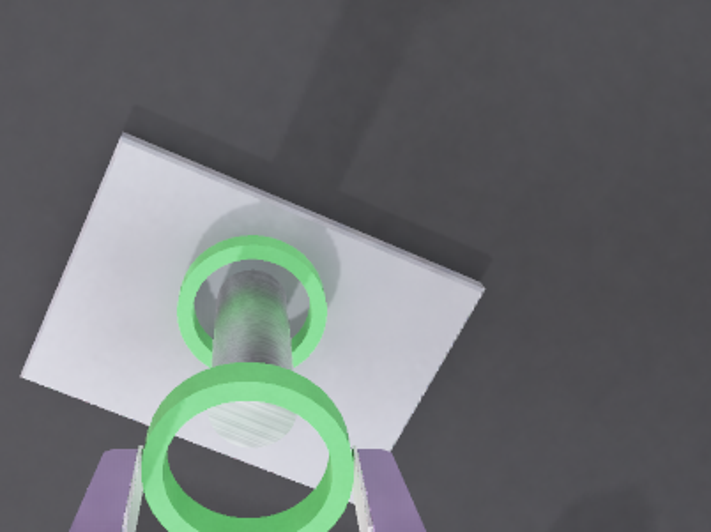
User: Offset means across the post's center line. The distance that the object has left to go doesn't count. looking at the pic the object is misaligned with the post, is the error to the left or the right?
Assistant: to the left
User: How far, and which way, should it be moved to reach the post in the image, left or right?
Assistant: 1 mm right
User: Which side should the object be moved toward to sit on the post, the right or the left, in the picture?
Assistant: right
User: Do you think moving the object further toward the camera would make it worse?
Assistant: Yes
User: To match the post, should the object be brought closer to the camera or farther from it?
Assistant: Farther
